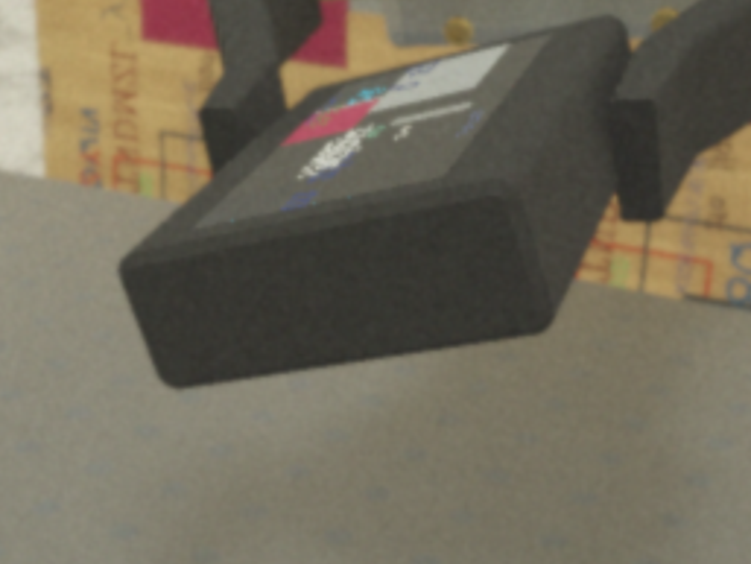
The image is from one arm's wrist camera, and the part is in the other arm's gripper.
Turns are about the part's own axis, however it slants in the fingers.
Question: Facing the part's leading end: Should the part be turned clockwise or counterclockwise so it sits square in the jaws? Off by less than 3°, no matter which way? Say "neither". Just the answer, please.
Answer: clockwise
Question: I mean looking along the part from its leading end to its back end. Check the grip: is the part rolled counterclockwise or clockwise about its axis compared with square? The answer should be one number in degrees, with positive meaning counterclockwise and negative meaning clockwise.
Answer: 11
